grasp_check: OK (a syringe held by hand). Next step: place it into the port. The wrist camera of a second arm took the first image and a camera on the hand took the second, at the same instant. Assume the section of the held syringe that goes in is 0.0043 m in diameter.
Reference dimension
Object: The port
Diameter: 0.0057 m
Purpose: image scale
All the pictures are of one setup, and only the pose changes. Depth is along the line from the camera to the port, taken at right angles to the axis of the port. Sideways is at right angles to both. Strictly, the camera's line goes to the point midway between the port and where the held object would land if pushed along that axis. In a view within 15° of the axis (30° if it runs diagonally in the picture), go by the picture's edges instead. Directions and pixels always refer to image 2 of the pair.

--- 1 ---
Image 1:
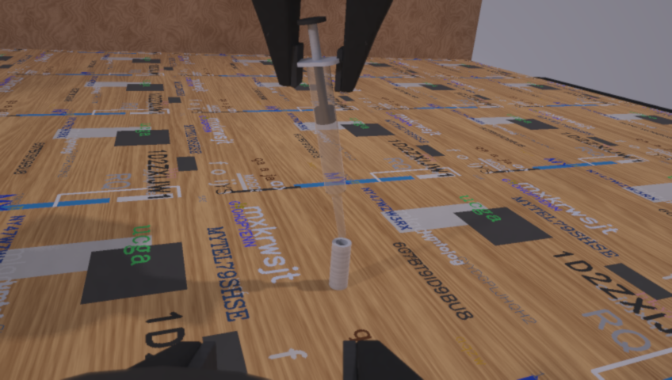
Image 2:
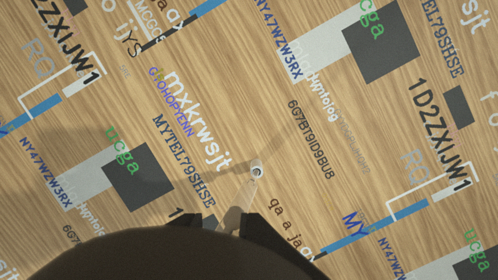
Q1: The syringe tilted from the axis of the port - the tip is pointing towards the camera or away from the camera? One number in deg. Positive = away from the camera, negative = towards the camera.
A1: -4
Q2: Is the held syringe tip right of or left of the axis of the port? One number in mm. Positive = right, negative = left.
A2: -0.1

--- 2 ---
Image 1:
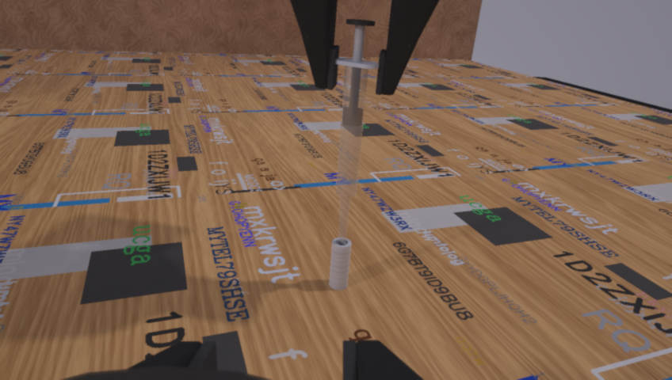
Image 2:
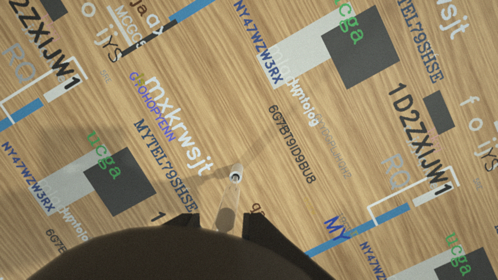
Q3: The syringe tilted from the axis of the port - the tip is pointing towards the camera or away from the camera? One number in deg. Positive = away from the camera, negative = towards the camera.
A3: 0
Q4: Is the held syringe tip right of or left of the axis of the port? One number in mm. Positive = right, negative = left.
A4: 0.0

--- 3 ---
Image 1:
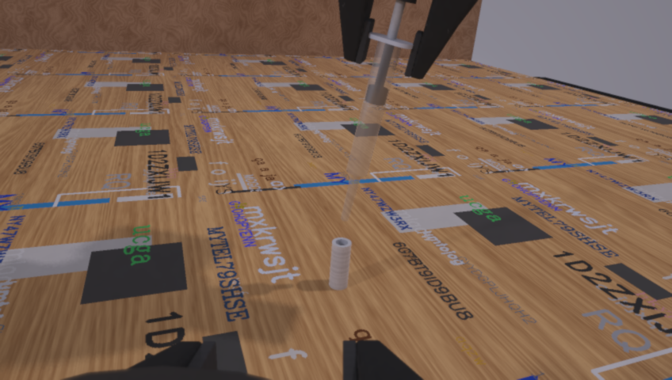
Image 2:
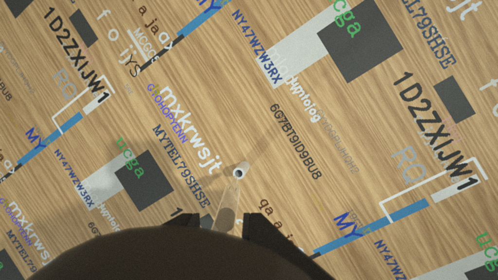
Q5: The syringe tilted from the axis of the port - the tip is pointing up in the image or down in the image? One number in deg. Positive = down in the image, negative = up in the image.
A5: -1
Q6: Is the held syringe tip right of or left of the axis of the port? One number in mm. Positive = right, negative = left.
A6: +0.3

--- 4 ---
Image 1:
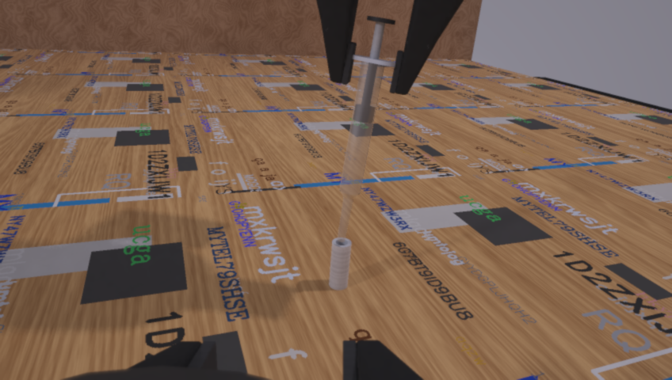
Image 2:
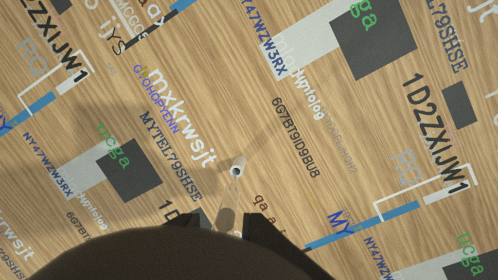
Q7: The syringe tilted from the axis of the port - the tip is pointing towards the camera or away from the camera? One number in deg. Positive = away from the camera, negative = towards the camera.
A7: +6
